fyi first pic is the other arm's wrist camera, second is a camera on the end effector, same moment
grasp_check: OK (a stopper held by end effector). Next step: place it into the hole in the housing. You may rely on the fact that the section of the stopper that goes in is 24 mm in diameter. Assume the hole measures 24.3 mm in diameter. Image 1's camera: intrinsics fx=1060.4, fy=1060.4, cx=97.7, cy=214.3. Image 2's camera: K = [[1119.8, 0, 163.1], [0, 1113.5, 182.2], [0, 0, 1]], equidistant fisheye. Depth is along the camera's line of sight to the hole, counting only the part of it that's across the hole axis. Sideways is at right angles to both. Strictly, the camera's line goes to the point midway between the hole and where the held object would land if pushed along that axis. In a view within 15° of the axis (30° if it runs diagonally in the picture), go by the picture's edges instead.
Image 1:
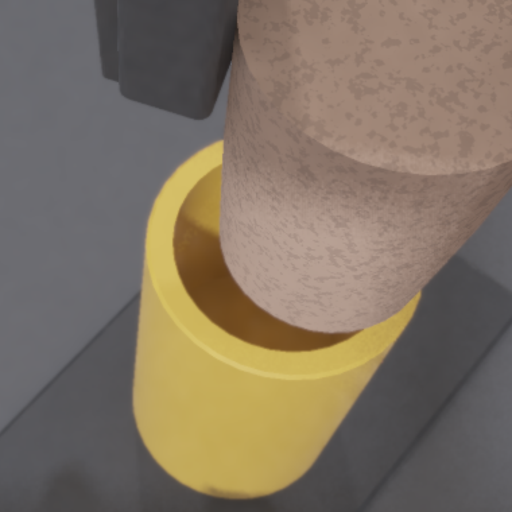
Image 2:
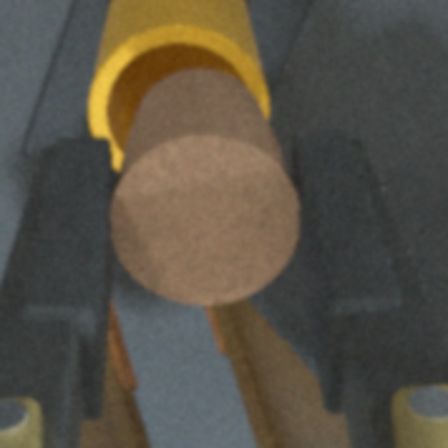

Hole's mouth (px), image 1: (285, 246)
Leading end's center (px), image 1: (324, 234)
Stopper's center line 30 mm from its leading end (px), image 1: (397, 56)
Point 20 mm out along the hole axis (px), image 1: (318, 149)
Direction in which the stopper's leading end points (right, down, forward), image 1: [0.00, 0.47, 0.88]
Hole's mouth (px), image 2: (178, 112)
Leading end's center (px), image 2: (199, 131)
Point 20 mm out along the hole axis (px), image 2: (179, 158)
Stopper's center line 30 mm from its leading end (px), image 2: (204, 210)
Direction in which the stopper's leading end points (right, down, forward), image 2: [0.01, -0.40, 0.91]
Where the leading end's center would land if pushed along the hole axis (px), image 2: (199, 117)
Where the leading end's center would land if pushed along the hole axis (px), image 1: (312, 263)
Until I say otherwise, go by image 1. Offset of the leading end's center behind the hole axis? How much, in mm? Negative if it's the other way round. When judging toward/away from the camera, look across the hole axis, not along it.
-0.8
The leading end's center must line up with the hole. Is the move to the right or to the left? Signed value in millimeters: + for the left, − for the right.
+3.4
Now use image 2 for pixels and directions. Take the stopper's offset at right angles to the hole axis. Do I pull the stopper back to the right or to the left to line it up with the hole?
left
